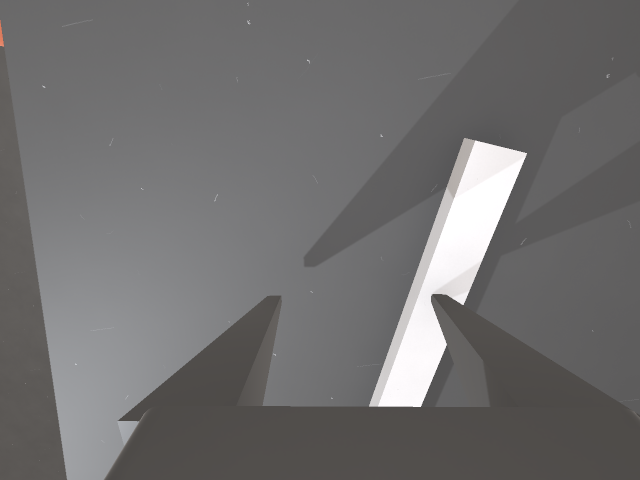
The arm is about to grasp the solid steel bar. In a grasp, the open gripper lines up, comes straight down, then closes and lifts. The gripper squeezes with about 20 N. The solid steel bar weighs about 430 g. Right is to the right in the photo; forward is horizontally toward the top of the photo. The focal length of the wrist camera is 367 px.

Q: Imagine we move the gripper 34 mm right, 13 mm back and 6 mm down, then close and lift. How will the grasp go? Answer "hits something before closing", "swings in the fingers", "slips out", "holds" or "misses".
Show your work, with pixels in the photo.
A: Open fingertips: (349, 315) and (493, 315)
Their height above the table: 9 mm
Way in: clear.
The fingers overlap it by 5 mm from their tips.
Width at the pads: 24 mm
Once gripped, the pads press on it about 15° from head-on.
Weight: about 430 g
Center of mass: (429, 314), 1 mm horizontally from the middle of where it's gripped
The pads can hold that.
Answer: holds

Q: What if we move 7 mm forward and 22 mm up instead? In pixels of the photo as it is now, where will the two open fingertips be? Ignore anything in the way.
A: (274, 308) and (445, 307)

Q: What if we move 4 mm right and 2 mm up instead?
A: (288, 301) and (440, 300)

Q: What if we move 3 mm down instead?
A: (282, 295) and (429, 294)

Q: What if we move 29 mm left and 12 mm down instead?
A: (229, 286) and (369, 285)
